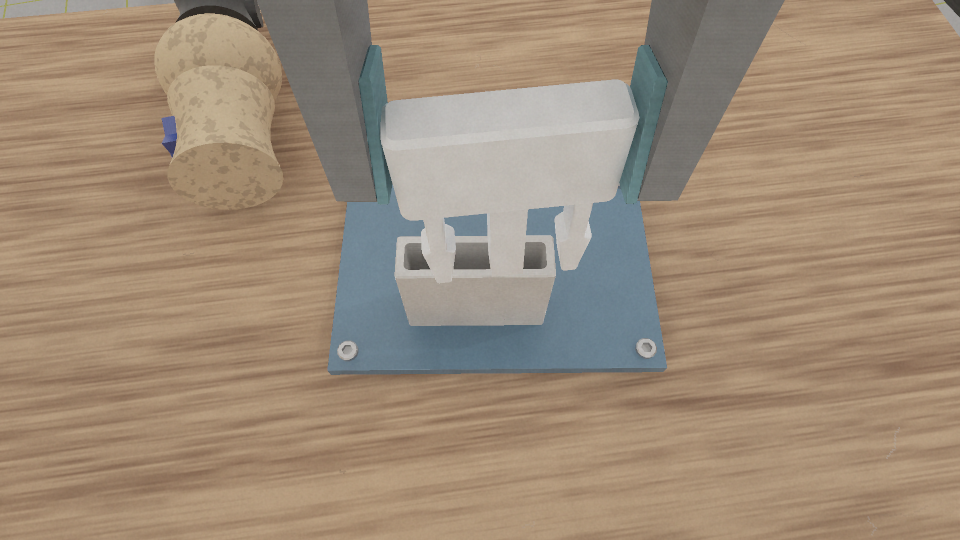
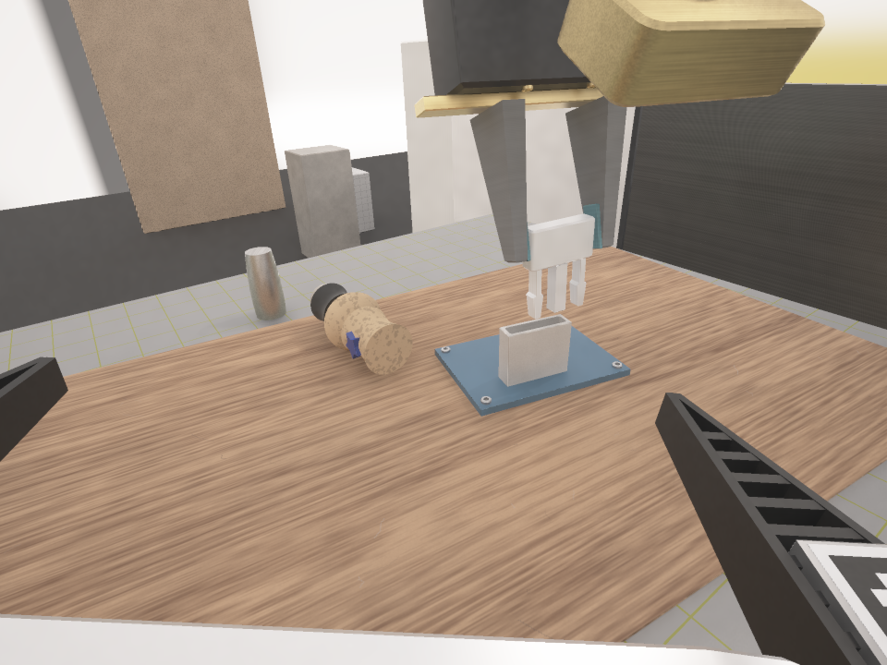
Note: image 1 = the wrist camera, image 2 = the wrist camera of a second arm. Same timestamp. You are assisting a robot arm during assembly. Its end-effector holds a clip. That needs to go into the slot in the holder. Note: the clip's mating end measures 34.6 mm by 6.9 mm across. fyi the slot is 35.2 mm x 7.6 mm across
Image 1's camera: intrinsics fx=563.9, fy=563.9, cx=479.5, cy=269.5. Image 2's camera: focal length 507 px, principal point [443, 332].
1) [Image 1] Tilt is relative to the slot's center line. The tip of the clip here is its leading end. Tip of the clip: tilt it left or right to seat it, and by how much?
Left by 1.7°
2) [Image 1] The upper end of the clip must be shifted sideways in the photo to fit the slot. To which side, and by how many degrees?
Right, 1.7°
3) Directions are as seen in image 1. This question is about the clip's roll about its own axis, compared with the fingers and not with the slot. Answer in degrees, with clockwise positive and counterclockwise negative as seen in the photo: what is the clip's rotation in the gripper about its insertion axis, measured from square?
-5.2°
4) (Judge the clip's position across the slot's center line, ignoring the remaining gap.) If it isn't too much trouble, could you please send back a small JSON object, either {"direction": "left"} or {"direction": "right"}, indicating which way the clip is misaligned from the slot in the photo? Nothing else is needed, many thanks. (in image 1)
{"direction": "right"}
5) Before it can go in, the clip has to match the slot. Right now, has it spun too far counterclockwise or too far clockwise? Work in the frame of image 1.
counterclockwise
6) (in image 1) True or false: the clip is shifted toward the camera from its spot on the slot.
True
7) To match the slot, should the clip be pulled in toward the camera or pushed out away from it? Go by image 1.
Pushed out
